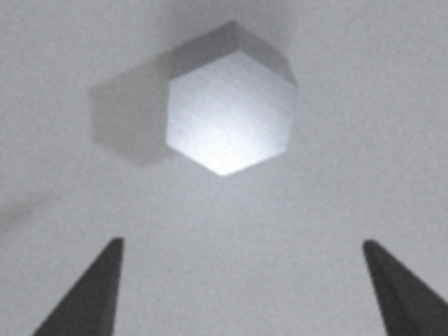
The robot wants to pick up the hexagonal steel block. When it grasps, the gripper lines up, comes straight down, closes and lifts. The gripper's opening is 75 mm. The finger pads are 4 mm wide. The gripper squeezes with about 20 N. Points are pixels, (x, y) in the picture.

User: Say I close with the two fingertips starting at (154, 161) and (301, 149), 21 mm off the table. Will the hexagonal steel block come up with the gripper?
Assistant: No
